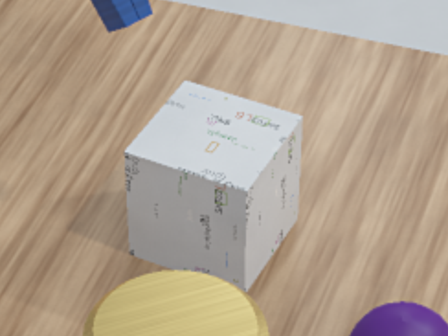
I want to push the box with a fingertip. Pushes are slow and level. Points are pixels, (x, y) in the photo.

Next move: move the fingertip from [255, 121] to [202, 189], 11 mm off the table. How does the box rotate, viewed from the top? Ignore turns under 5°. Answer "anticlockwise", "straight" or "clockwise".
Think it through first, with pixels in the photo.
In the photo, it goes mostly down.
The center of mass is at [214, 186]. Projected to the push's height, it's at [214, 220].
The push's line passes left of the center of mass.
Pushing down, left of the center of mass, turns it counterclockwise.
Answer: anticlockwise
